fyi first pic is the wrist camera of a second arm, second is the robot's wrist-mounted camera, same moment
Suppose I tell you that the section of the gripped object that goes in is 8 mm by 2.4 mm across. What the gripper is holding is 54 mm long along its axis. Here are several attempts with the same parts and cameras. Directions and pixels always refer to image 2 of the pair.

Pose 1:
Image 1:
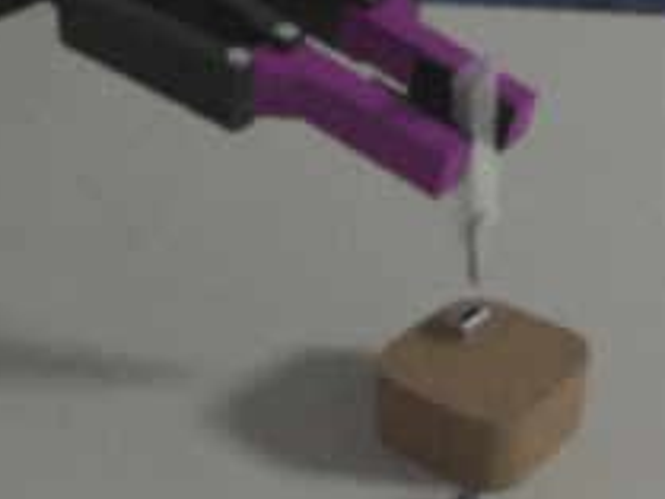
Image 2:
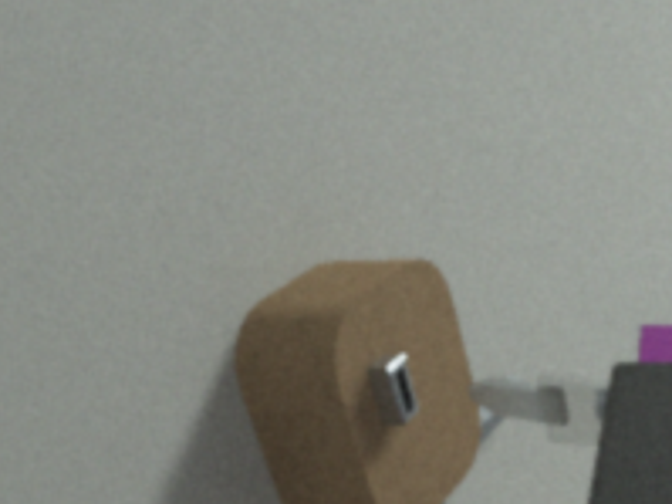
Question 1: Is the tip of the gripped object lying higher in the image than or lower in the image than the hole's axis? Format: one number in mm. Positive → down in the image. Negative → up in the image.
0.2
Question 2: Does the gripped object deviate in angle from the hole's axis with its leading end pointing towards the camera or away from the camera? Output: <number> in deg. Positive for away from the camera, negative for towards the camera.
-4
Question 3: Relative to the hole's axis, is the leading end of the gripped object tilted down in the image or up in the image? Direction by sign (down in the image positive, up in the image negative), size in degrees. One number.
-7
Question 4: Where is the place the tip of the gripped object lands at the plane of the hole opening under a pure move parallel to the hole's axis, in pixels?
(415, 391)

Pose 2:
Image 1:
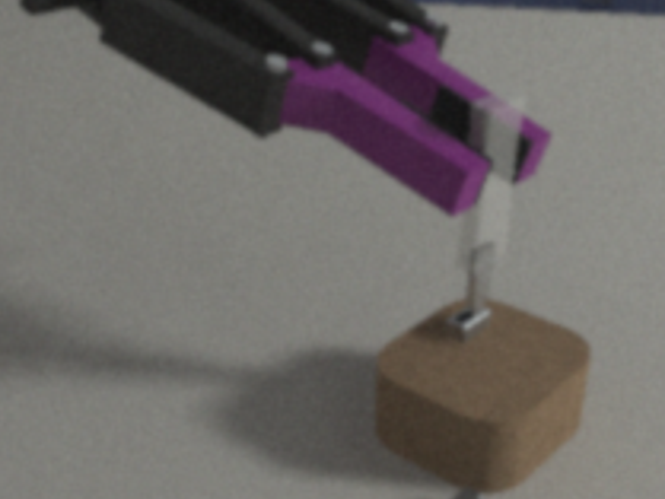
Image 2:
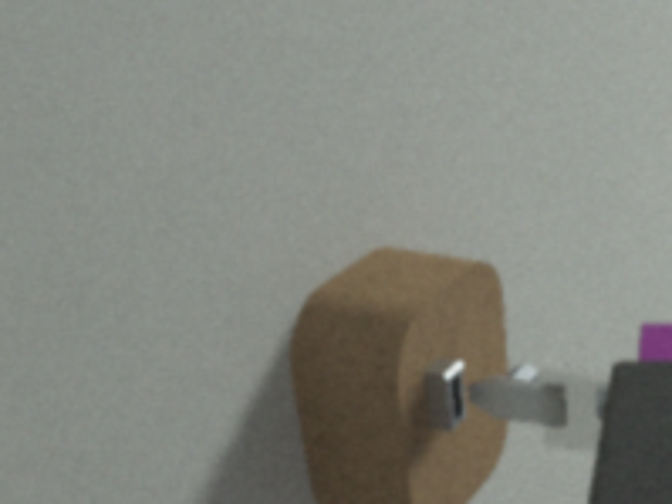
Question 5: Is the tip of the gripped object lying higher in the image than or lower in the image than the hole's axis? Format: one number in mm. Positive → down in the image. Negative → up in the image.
-1.2
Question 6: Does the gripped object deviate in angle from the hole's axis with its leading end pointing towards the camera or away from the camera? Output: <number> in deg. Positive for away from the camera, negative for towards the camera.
1
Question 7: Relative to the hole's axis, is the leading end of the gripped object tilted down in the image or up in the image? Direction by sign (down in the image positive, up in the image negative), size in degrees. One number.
1
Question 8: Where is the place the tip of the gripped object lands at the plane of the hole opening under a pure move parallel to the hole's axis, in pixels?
(463, 391)

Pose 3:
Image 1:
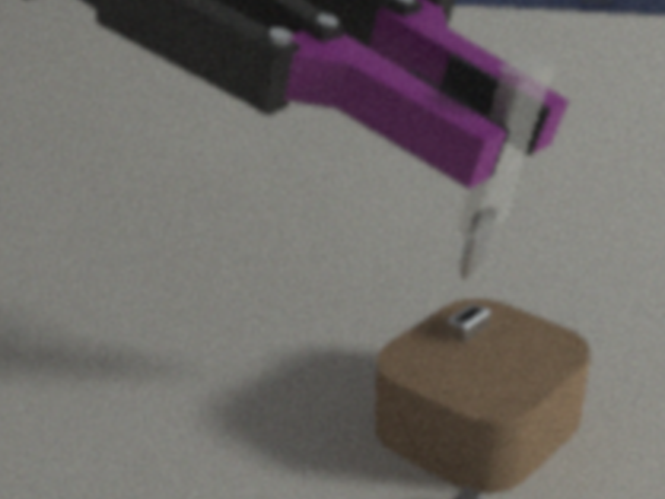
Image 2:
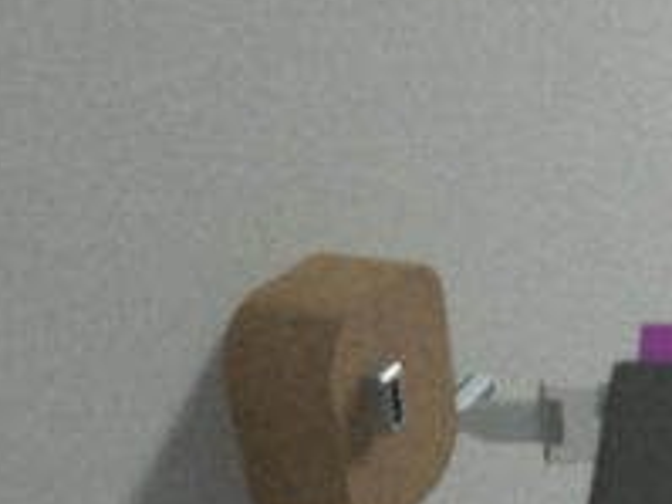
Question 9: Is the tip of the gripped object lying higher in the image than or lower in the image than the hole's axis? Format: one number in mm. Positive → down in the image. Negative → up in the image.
1.8
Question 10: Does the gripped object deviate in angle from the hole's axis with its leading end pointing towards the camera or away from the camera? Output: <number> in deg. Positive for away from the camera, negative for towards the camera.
-8
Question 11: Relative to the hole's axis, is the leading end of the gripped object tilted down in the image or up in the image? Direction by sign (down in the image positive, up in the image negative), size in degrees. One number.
7
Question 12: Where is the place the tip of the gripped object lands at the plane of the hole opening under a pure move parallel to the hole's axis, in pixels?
(397, 411)
